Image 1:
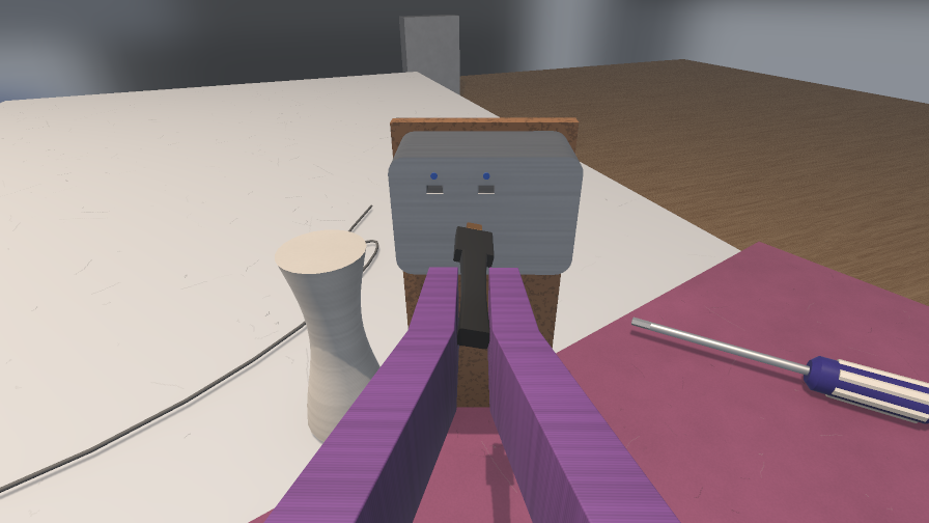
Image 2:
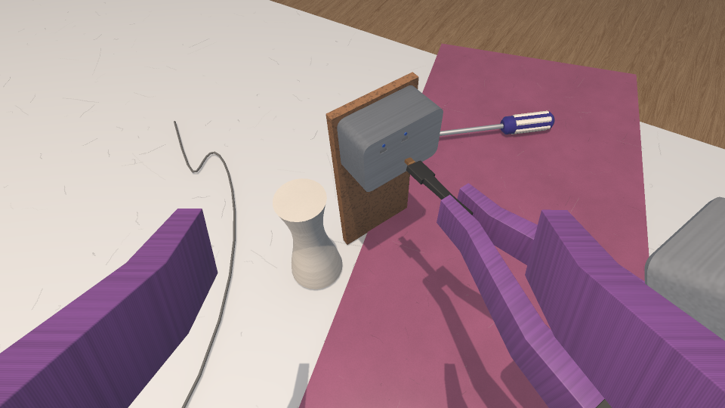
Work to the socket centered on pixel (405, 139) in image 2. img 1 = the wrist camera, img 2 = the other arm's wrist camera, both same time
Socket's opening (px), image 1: [486, 189]
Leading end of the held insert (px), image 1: [473, 226]
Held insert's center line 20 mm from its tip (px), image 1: [473, 261]
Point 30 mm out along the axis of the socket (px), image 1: [488, 237]
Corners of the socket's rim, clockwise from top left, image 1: [478, 185], [494, 185], [494, 193], [478, 193]
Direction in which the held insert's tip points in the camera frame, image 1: [0.02, -0.52, 0.86]
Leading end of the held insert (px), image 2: [407, 159]
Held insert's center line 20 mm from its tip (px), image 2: [430, 181]
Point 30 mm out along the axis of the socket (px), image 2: [440, 171]
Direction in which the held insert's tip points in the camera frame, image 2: [-0.57, -0.65, 0.50]
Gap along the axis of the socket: 7.1 mm
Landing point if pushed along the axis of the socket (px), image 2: [399, 152]
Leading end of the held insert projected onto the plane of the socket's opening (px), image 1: [473, 215]
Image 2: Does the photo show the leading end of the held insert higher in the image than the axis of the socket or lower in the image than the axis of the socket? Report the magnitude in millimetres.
7.6 mm lower
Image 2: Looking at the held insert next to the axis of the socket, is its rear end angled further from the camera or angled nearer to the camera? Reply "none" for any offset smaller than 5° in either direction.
none
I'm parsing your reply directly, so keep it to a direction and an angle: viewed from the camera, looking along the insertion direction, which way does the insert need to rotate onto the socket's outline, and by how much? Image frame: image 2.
counterclockwise 11°
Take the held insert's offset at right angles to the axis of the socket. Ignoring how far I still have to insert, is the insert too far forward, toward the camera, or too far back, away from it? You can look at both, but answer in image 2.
It's too far back.
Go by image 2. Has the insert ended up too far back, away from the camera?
Yes
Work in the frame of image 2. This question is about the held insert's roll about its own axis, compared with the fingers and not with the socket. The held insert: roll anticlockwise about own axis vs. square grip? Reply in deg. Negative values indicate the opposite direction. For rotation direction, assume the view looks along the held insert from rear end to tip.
-11
